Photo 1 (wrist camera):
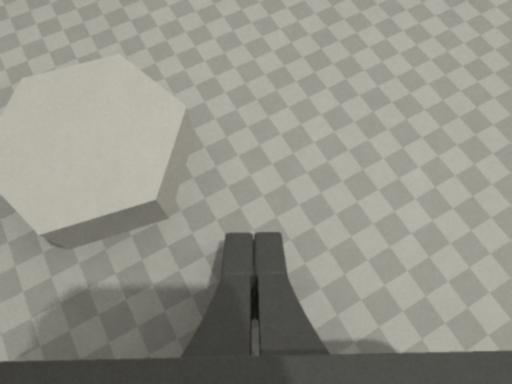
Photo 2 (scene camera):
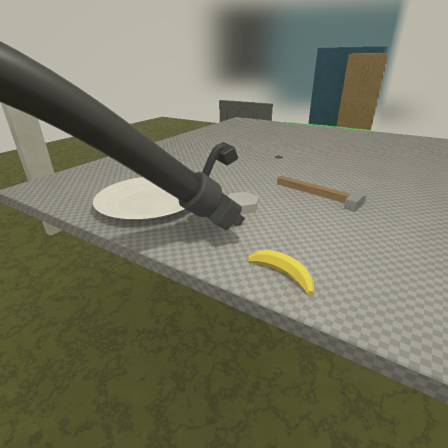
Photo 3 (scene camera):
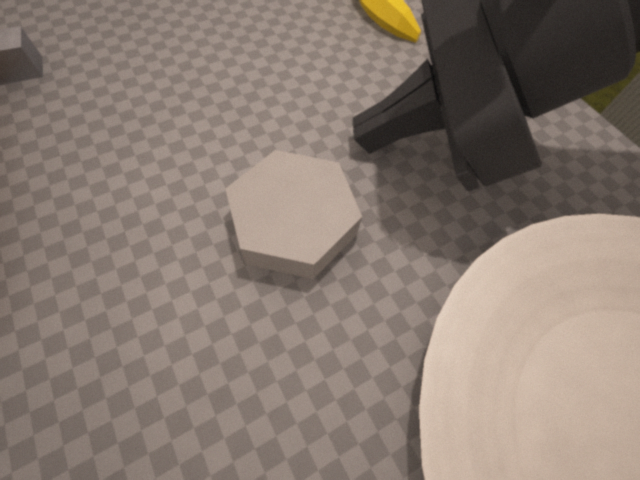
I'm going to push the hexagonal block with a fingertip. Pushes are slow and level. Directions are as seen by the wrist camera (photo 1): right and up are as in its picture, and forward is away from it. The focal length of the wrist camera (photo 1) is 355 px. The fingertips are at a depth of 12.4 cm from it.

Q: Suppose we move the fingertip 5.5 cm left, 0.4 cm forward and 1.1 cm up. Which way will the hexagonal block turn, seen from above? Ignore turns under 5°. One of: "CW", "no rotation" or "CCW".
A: CW

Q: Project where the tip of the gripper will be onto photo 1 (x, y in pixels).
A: (100, 222)
